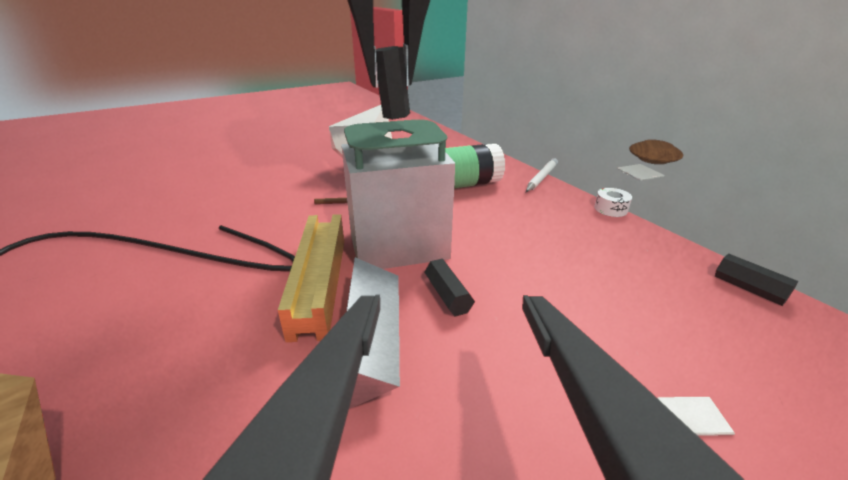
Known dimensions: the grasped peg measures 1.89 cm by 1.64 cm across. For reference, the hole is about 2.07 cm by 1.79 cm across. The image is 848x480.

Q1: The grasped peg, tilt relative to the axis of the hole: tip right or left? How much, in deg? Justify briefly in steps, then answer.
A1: Tip at (396, 115)
30 mm back along its center line: (390, 67)
If it were straight, that would be at (395, 67)
The difference has a component of 4.7 px left
At about 1.6 px/mm, that's 4.7 / 1.6 = 2.9 mm
Its rear end leans asin(2.9 / 30) = 6° that way, so its tip points right
Answer: 6° right
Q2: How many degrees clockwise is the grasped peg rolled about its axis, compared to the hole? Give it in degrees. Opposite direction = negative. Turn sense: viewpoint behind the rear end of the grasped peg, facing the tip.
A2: 0
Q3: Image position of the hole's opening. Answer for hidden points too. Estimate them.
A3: (397, 133)
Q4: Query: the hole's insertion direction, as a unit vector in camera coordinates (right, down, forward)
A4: [0.00, 0.85, 0.53]
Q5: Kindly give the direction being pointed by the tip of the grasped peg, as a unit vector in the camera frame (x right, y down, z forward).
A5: [0.10, 0.84, 0.53]
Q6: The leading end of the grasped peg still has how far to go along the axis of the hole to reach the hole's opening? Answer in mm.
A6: 11.8 mm
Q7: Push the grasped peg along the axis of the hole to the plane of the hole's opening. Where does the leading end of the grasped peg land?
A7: (397, 133)
